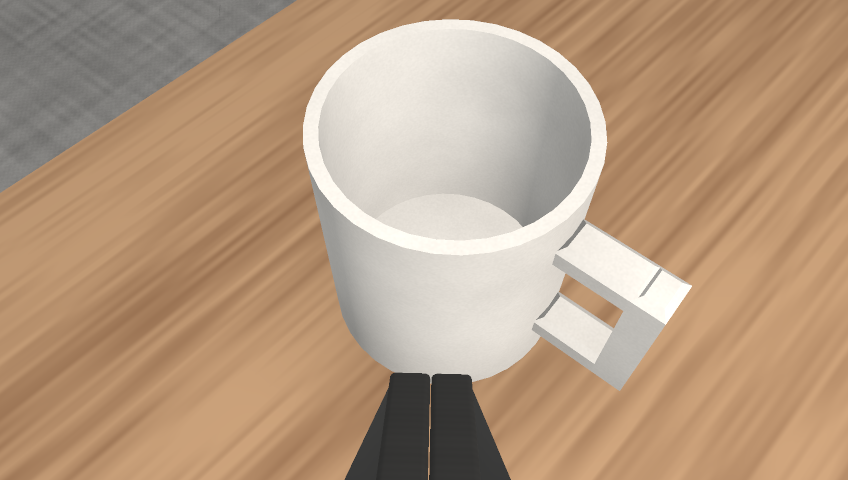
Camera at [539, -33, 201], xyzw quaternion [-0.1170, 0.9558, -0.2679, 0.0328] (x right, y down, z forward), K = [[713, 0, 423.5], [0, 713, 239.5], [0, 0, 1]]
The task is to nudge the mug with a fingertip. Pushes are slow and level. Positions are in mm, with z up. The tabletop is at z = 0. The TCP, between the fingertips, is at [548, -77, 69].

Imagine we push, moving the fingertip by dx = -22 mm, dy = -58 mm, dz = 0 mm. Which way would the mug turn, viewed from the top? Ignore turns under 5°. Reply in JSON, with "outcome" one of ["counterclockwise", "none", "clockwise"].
{"outcome": "counterclockwise"}

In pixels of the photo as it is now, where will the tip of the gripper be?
[585, 183]

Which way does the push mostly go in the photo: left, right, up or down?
up

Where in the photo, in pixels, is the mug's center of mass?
[466, 237]

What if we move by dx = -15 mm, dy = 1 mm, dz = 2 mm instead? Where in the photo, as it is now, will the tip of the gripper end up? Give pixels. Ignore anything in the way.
[508, 419]

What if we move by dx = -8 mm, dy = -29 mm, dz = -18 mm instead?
[494, 317]
